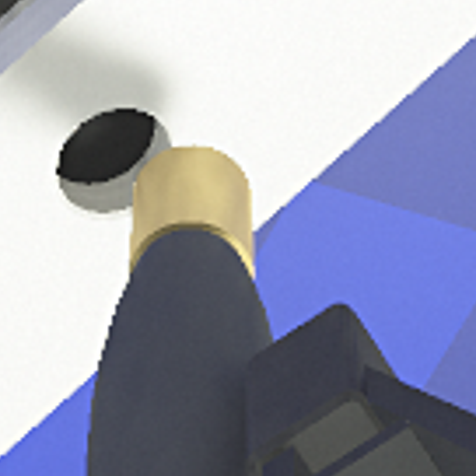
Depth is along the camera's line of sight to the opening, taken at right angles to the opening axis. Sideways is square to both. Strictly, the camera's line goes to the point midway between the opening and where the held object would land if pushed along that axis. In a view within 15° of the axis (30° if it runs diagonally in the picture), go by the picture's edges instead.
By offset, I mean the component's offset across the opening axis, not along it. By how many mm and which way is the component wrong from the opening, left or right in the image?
4 mm right
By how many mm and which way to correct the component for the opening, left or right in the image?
4 mm left
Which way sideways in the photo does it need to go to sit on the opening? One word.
left
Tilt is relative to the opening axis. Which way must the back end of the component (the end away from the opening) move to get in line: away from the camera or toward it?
Away from the camera
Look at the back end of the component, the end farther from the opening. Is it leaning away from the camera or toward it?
Toward it
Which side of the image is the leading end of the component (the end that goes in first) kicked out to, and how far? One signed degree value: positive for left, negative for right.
-15°
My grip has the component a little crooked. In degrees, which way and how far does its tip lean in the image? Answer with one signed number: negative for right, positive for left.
-15°
